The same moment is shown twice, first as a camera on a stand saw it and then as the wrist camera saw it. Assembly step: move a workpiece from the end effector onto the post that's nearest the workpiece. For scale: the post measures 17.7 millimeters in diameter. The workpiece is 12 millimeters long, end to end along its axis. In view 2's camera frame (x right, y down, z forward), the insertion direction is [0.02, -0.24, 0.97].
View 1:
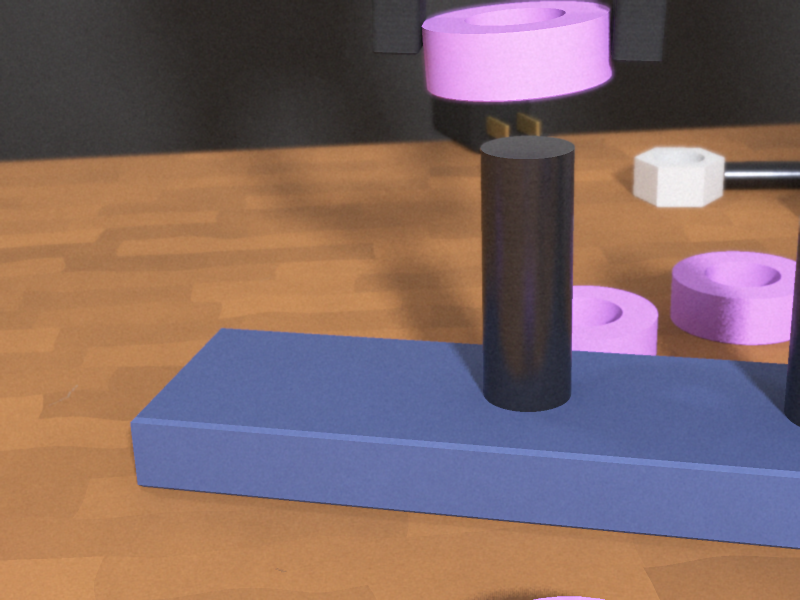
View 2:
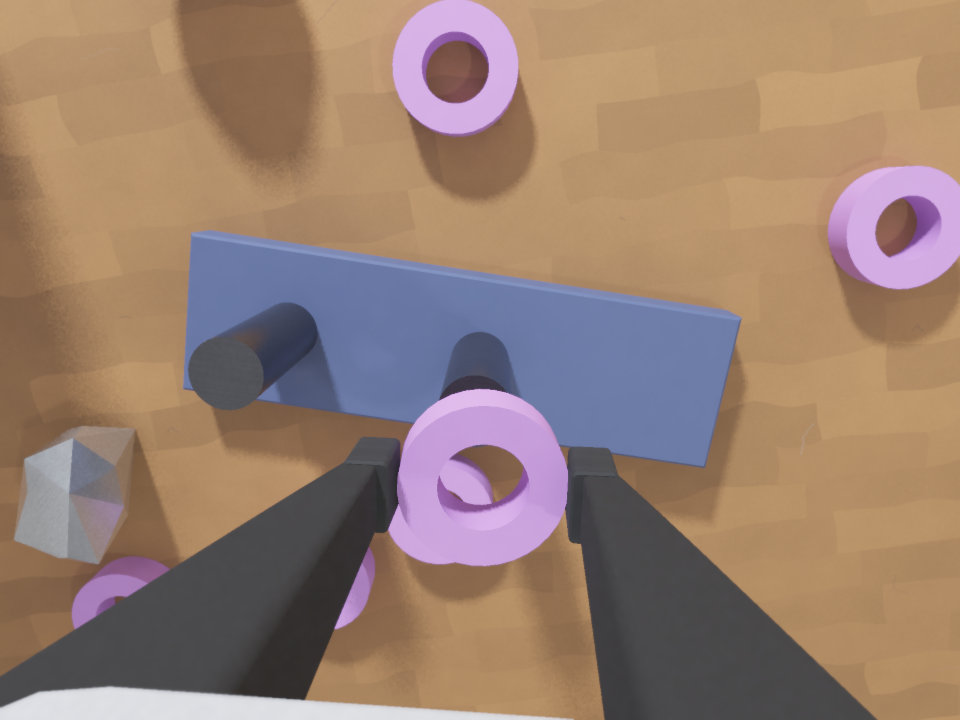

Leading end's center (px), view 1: (518, 81)
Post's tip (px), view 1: (527, 146)
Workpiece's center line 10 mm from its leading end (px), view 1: (515, 28)
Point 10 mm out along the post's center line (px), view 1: (527, 94)
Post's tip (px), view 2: (474, 411)
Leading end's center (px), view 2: (481, 465)
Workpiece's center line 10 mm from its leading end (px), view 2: (482, 483)
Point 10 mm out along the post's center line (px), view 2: (473, 425)
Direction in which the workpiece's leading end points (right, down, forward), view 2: [-0.04, -0.24, 0.97]
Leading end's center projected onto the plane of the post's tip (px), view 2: (481, 448)
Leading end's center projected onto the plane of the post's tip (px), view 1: (518, 135)
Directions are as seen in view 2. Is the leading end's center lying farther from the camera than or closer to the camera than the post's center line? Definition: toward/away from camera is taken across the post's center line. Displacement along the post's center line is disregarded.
Farther
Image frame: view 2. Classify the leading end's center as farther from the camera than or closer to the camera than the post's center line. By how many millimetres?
8.9 mm farther
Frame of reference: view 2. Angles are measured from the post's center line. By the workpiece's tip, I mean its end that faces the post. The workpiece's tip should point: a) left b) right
b
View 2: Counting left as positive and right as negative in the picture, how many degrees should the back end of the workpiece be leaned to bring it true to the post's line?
3.4°
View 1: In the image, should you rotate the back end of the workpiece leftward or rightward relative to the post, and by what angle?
Rightward, 3.4°
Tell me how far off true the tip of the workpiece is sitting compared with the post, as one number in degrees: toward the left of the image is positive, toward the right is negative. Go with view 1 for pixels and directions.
-3.4°
